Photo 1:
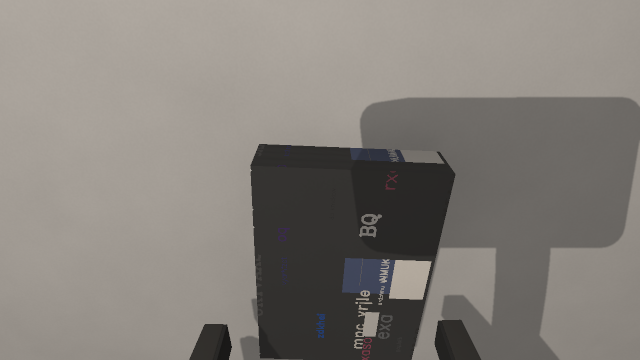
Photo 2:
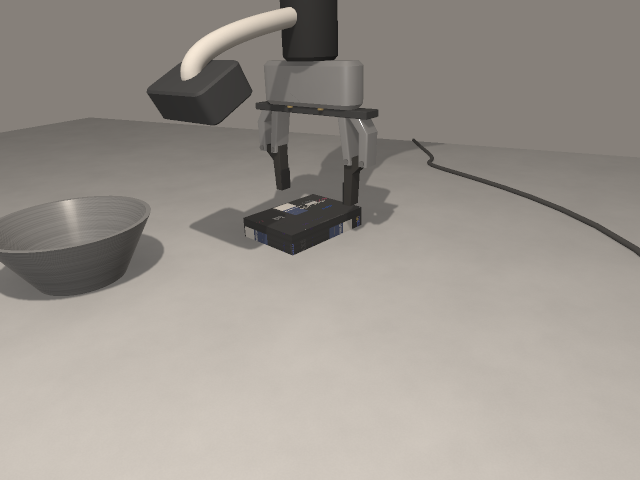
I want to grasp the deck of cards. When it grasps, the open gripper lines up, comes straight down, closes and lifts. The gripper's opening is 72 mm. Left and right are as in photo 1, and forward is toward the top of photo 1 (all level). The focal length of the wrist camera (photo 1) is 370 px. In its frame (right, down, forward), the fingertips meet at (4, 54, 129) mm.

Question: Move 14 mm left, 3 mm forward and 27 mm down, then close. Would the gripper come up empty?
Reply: Yes.
